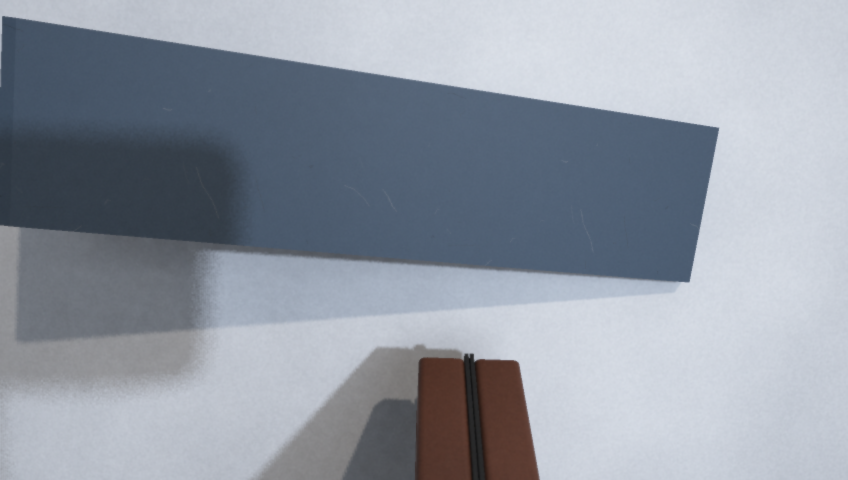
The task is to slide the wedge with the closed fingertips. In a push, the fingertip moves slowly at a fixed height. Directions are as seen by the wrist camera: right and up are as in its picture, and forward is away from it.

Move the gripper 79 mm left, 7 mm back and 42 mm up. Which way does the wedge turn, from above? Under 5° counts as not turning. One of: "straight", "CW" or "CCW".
CW

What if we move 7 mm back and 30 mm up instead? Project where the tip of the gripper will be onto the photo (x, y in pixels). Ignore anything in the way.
[468, 231]
